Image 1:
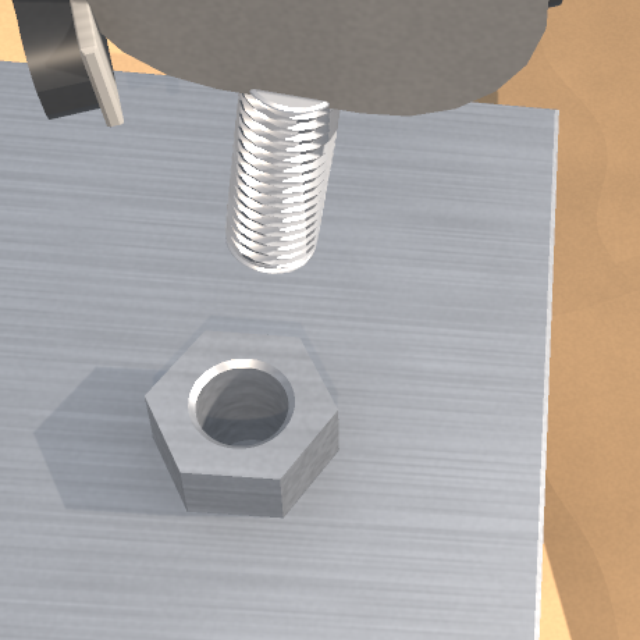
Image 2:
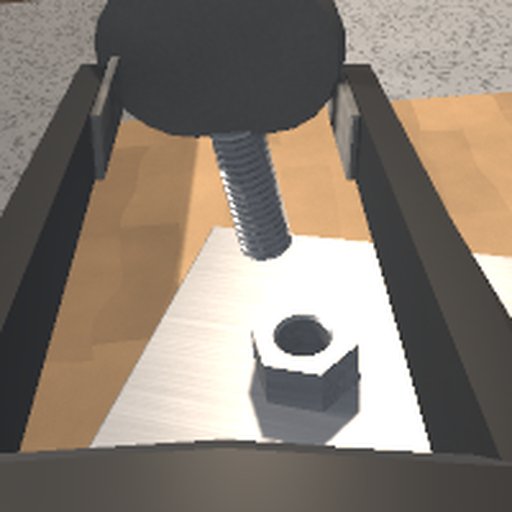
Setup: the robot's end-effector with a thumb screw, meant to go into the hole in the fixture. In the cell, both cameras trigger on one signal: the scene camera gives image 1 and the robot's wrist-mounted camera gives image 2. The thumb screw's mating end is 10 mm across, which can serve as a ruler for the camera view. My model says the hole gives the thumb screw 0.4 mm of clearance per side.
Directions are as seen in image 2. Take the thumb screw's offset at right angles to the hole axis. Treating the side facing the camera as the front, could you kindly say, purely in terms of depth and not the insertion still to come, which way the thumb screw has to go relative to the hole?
Toward the back
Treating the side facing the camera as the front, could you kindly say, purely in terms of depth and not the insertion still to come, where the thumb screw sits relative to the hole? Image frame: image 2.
In front of it
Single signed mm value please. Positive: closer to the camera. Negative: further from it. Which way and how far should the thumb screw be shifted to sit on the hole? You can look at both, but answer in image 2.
-4
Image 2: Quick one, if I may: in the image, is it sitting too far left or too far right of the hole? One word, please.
left
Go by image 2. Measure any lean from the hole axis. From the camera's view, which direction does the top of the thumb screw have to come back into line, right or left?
Right
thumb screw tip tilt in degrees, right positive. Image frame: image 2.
7
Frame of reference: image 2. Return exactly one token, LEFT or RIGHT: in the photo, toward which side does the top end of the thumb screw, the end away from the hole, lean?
LEFT
